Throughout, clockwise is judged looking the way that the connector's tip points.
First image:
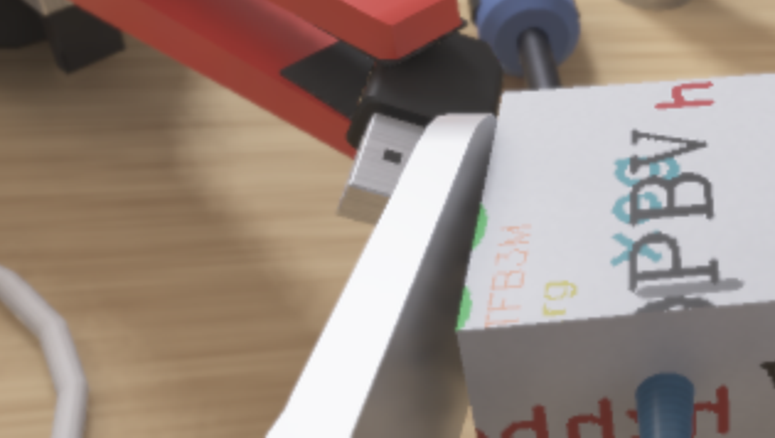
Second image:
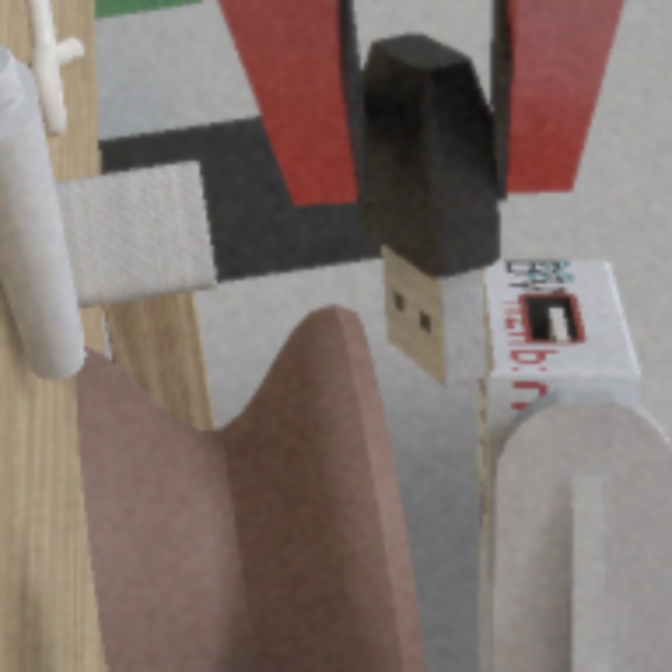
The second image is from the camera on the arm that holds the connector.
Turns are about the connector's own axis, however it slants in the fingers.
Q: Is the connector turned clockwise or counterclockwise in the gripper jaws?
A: counterclockwise

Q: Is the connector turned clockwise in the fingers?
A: no

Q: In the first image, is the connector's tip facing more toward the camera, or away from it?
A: toward

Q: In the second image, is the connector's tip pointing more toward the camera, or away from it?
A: away
